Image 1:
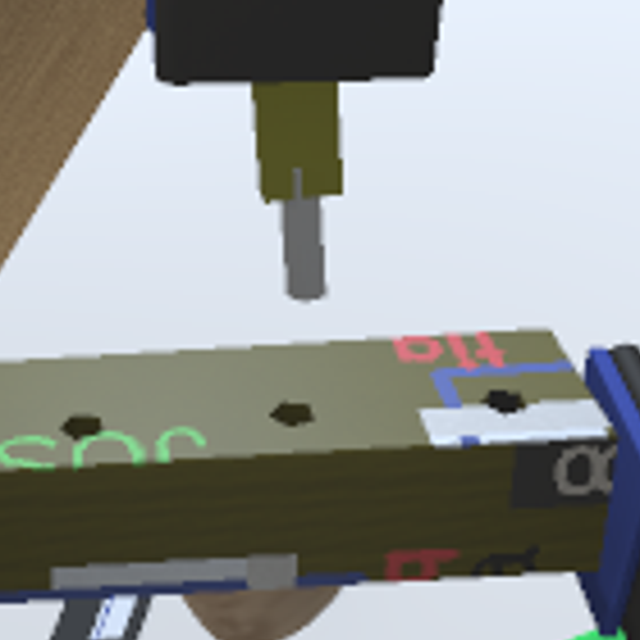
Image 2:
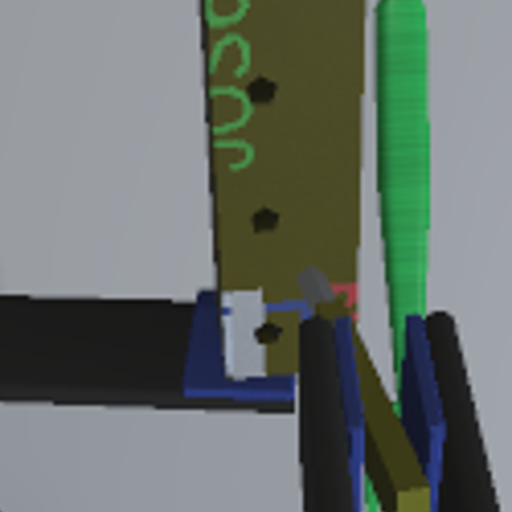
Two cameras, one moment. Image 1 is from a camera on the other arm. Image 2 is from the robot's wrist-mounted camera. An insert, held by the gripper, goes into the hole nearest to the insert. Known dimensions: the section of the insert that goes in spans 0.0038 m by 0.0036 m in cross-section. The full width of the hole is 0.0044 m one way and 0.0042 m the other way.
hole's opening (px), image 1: x=292, y=414
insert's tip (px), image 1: x=307, y=294
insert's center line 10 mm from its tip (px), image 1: x=301, y=196
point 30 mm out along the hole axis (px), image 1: x=296, y=125
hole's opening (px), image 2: x=264, y=221
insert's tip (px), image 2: x=309, y=277
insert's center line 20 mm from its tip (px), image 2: x=350, y=373
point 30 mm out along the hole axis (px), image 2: x=293, y=370
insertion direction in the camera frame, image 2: [-0.06, -0.57, 0.82]
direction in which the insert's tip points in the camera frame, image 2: [-0.15, -0.51, 0.84]
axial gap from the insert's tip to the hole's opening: 10.5 mm
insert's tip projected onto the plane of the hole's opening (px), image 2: x=298, y=230
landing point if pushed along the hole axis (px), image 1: x=305, y=386
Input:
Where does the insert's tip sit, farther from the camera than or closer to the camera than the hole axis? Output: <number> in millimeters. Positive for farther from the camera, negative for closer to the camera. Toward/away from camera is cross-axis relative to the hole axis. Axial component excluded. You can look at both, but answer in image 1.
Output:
4.9
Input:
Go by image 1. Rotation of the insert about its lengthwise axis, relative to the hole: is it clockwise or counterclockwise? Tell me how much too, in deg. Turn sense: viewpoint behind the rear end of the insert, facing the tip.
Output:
Unclear from this view: somewhere between 5° clockwise and 30° counterclockwise. I'd look again from closer, or from another side.
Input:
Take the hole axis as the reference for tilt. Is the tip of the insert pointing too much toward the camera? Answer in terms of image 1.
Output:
Yes
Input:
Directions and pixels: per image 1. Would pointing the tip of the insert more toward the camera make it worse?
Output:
Yes
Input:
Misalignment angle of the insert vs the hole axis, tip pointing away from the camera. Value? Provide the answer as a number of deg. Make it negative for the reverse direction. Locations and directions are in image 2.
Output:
2
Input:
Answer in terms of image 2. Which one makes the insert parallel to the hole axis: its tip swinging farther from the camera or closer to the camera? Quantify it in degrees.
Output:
2° closer
